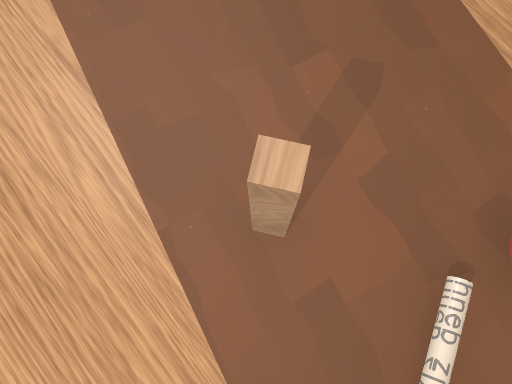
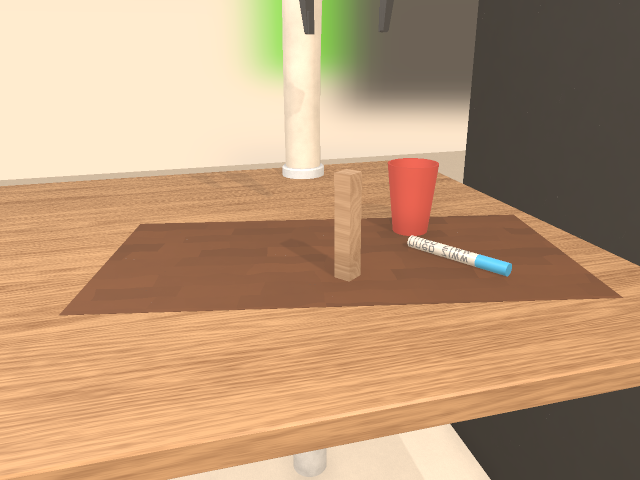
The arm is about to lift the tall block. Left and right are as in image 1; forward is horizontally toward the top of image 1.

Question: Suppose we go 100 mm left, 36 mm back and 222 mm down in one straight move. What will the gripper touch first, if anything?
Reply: Nothing
